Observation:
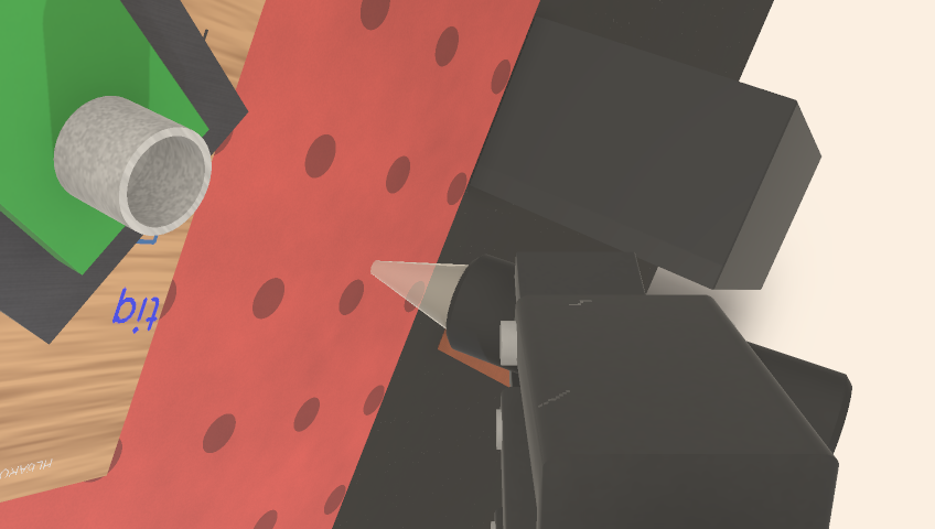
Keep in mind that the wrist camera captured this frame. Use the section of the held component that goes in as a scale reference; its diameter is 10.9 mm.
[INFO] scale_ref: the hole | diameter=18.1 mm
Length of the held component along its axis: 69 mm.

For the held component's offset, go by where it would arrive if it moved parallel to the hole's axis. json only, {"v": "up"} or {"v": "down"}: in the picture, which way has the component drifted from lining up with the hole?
{"v": "up"}
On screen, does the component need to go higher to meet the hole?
No
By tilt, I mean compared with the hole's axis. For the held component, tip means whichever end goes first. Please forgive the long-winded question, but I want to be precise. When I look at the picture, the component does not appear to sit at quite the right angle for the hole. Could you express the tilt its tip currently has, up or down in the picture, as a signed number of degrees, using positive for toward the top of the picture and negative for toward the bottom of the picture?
-7°
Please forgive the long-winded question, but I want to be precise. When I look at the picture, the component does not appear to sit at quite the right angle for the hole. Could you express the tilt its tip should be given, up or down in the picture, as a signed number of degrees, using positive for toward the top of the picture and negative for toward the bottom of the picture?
+7°
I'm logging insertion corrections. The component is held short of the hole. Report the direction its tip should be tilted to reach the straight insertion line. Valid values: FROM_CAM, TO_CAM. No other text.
FROM_CAM
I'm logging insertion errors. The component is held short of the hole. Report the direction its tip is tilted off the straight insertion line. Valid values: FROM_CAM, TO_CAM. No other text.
TO_CAM
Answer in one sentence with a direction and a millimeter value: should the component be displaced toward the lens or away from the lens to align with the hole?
It should be displaced 6.4 mm away from the lens.
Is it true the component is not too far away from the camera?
Yes
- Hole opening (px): [167, 182]
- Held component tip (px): [374, 267]
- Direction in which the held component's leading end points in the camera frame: [-0.90, -0.31, 0.32]
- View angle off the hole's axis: 47°
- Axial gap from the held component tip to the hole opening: 50.5 mm
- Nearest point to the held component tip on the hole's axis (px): [382, 293]
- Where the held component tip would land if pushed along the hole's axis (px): [152, 155]
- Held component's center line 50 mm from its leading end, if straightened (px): [670, 417]
